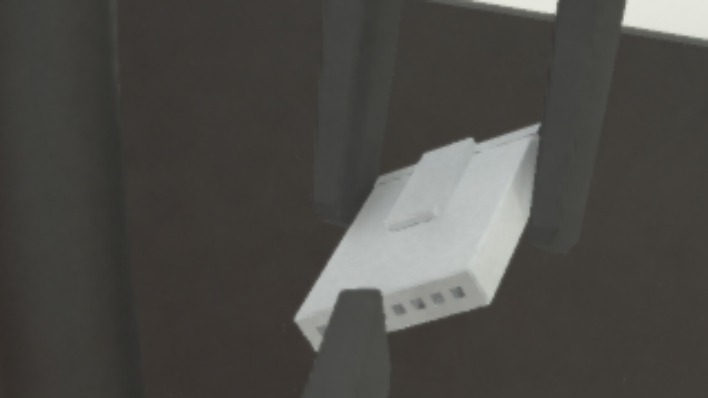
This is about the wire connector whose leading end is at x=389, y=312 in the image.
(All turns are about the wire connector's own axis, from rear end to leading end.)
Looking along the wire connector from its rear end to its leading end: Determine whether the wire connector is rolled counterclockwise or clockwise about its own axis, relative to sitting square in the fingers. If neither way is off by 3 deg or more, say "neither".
Clockwise
